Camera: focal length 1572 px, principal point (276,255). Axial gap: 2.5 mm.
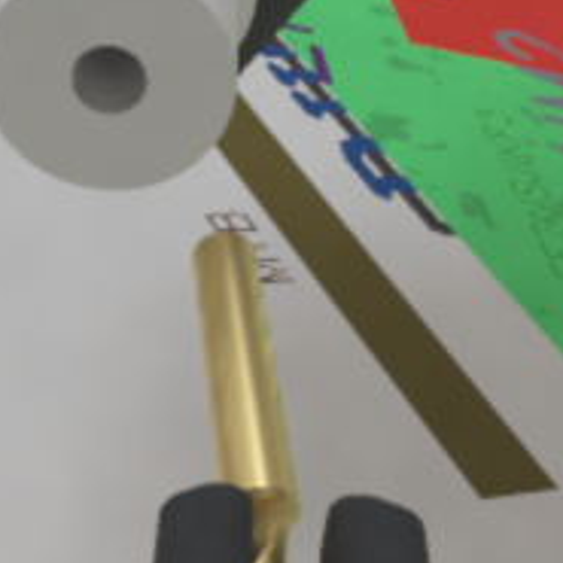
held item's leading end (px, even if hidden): (223,253)
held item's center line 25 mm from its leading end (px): (263,529)
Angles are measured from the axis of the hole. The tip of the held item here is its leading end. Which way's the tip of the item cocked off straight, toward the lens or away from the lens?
Toward
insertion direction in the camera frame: [-0.02, -0.54, 0.84]
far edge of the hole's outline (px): (107,114)
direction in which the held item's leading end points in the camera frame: [-0.12, -0.61, 0.78]
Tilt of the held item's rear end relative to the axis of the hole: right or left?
right
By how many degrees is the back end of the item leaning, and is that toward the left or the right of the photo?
6°, toward the right.
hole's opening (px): (109,80)
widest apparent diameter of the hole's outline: 77 px
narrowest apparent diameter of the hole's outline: 68 px
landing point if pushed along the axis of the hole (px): (223,233)
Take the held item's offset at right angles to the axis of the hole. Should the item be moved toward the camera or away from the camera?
toward the camera
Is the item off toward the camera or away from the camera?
away from the camera
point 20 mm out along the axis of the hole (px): (84,246)
